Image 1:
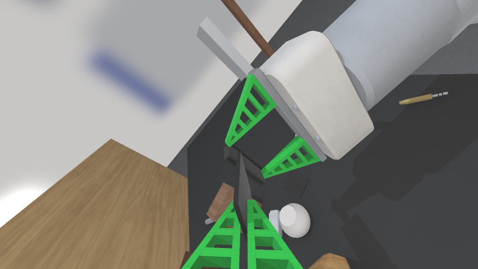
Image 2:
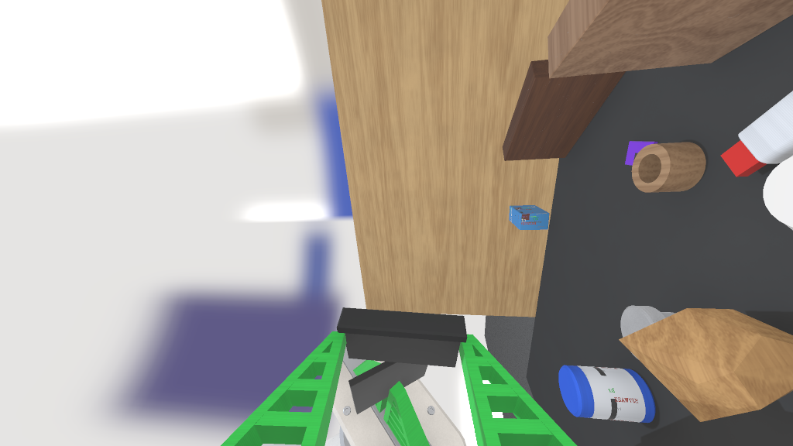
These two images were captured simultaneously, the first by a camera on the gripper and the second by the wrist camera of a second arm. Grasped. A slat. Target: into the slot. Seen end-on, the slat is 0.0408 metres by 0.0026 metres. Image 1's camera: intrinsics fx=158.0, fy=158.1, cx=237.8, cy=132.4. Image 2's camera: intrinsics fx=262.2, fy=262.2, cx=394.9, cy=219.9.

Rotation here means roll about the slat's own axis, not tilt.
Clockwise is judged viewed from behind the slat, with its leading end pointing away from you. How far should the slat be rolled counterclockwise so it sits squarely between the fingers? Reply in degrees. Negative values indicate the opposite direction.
-12.1
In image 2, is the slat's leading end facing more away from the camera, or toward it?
Toward
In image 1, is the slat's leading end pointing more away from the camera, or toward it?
Away
